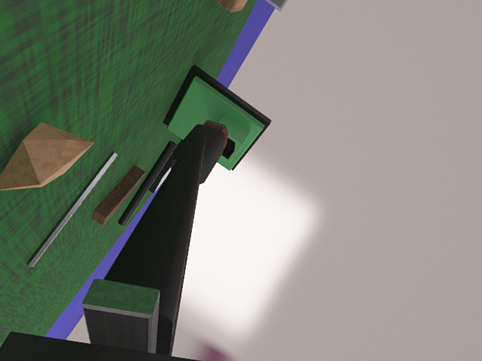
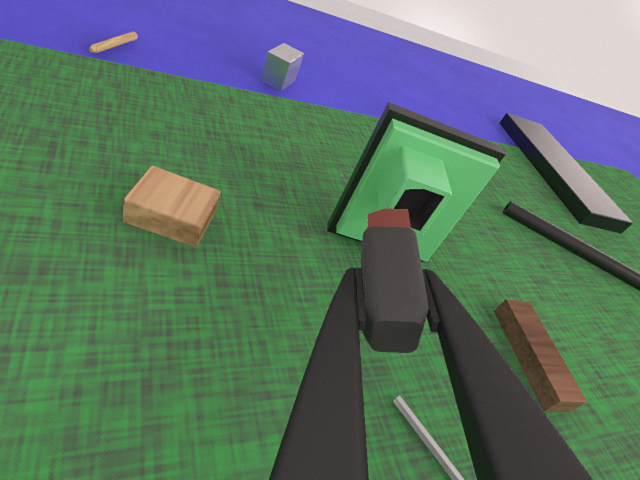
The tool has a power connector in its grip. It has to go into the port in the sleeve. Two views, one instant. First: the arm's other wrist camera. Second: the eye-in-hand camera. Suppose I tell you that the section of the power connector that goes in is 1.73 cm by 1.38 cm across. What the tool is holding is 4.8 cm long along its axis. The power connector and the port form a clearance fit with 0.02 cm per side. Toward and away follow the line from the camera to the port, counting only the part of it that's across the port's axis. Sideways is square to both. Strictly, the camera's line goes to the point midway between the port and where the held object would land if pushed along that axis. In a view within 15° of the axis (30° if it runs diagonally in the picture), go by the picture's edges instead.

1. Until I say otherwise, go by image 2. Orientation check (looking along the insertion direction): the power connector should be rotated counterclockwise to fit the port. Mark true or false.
False
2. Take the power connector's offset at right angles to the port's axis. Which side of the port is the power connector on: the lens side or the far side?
the far side
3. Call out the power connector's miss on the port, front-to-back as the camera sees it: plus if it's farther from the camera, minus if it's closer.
+3 mm
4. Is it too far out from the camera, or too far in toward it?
Too far out from the camera, 3 mm.
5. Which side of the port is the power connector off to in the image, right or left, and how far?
Left, 11 mm
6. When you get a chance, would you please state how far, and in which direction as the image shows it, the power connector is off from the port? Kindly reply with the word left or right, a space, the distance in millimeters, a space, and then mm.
left 11 mm
